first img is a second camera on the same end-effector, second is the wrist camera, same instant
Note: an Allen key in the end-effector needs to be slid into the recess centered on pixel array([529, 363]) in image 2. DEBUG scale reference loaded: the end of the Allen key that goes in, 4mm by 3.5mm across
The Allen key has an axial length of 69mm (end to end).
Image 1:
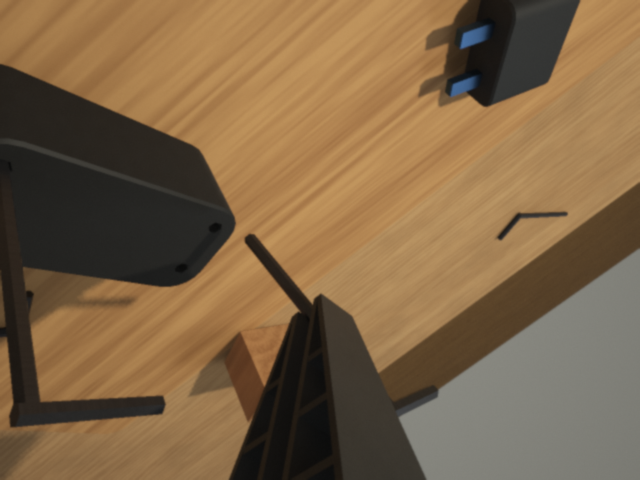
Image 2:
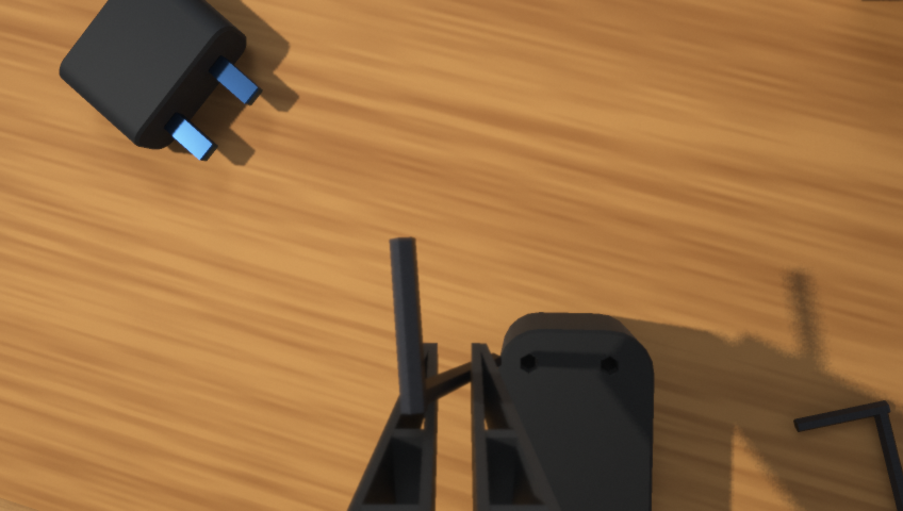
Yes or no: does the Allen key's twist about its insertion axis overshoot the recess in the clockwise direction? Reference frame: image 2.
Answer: No

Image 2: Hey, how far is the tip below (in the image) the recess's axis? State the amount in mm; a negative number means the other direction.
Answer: -3

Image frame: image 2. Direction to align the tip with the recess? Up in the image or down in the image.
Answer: down

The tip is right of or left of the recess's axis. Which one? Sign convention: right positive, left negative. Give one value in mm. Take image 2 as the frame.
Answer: -8

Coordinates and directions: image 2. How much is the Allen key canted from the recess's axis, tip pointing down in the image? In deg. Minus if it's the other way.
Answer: 6.3
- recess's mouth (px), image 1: x=215, y=228
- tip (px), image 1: x=249, y=237
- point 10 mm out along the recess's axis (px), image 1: x=225, y=249
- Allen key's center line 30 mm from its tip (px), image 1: x=303, y=304
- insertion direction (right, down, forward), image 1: [-0.44, -0.71, 0.55]
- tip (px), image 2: x=494, y=360
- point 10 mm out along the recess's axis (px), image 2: x=529, y=371
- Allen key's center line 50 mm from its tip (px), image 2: x=442, y=384
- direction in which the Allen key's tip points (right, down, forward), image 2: [0.24, 0.07, 0.97]
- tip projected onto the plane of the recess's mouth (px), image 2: x=496, y=352
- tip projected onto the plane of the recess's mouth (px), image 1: x=236, y=212

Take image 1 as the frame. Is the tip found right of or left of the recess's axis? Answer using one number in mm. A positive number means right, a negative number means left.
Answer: 8
